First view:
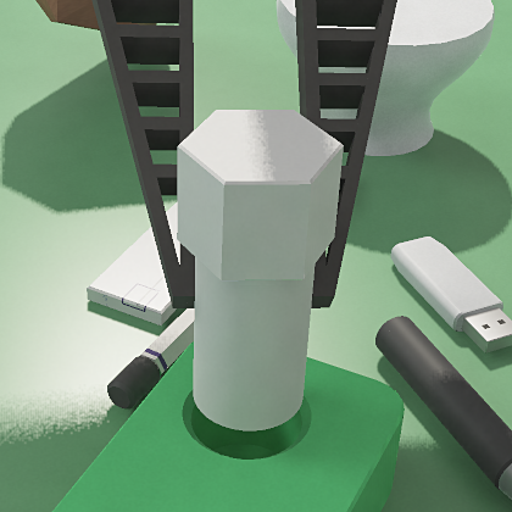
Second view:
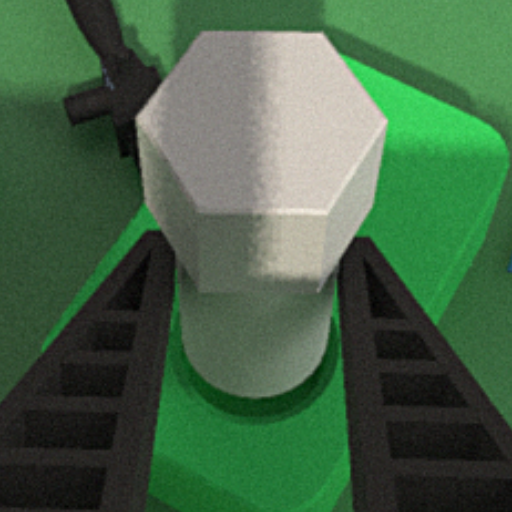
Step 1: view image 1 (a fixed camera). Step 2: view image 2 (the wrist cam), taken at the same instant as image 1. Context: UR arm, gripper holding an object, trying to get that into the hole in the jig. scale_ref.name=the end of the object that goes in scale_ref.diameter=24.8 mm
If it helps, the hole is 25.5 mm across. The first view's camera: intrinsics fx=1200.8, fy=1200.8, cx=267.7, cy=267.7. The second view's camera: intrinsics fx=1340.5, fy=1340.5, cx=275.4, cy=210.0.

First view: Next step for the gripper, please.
It's lined up and straight, so guide it straight in.

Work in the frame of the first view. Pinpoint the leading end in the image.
[248, 392]

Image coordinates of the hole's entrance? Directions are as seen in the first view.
[247, 413]

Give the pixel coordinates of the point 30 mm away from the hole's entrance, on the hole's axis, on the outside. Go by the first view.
[252, 309]

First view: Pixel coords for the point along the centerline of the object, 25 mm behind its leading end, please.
[252, 304]

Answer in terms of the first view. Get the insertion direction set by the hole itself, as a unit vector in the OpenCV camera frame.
[-0.05, 0.81, 0.59]

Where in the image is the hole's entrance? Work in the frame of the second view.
[254, 344]

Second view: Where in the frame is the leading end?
[254, 329]

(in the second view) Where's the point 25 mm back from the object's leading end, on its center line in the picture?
[257, 260]

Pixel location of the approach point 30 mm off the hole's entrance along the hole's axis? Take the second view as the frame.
[256, 264]

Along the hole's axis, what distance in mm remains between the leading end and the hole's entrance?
6 mm

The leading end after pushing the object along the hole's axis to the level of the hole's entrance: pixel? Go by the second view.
[254, 344]

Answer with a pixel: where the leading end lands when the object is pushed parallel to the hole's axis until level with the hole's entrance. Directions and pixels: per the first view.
[247, 413]
